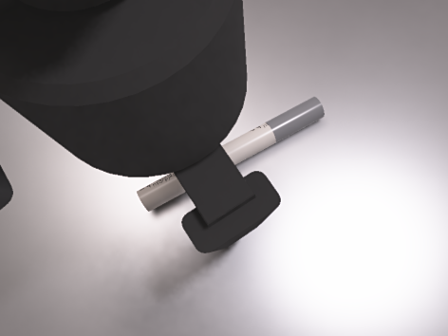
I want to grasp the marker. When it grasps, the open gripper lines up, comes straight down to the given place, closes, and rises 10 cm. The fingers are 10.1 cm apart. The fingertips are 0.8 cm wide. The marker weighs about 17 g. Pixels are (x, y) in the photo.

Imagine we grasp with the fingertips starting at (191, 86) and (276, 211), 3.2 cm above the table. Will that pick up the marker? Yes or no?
No
